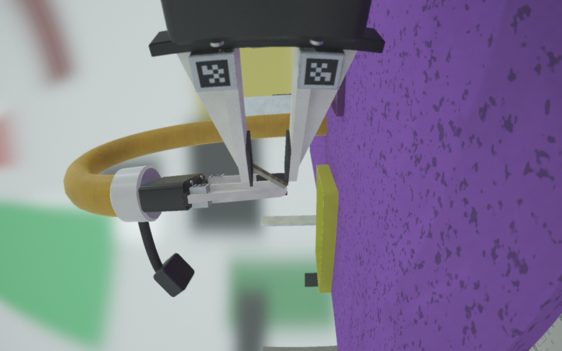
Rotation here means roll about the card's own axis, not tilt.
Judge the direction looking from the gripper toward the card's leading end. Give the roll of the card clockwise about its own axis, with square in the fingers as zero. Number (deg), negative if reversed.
+31
